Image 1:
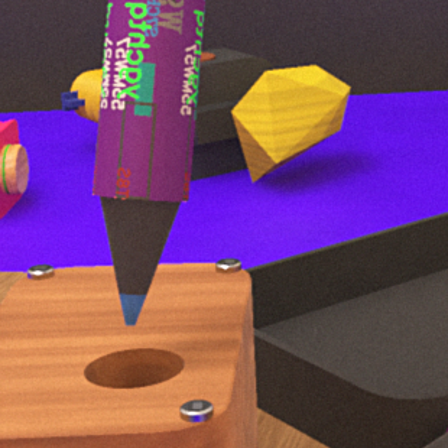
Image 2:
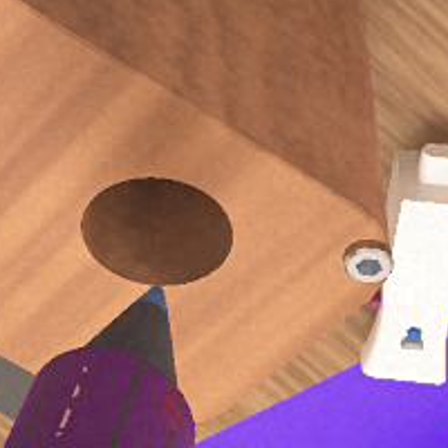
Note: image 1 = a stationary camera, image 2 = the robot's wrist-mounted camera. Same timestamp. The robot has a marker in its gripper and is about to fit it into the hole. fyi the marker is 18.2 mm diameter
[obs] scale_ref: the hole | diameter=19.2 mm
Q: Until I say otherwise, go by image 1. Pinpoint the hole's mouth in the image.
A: [134, 367]
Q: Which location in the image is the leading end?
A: [130, 325]
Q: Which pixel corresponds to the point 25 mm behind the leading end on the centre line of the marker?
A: [141, 195]
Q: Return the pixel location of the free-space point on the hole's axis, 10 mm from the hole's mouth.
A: [131, 319]
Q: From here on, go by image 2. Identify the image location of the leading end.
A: [157, 292]
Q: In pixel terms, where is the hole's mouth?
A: [156, 233]
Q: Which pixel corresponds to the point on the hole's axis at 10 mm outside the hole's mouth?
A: [152, 293]
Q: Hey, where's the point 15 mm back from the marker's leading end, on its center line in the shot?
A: [130, 366]
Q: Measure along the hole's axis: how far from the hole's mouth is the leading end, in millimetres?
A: 9.1 mm
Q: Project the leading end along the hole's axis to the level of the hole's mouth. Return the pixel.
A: [161, 236]
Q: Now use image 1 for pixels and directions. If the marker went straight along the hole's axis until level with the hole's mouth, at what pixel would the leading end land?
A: [133, 369]
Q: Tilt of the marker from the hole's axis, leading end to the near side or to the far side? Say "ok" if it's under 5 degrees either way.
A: Near side
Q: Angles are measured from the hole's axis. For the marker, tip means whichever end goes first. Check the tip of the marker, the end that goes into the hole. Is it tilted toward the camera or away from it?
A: Toward the camera
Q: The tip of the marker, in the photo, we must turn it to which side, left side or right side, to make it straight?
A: right
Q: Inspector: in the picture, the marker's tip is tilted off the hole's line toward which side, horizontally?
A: Left
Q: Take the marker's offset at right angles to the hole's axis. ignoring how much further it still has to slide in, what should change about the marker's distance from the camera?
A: make it farther
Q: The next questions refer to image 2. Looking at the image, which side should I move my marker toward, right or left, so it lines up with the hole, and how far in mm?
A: Left, 0.6 mm
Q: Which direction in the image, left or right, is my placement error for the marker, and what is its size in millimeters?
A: Right, 0.6 mm
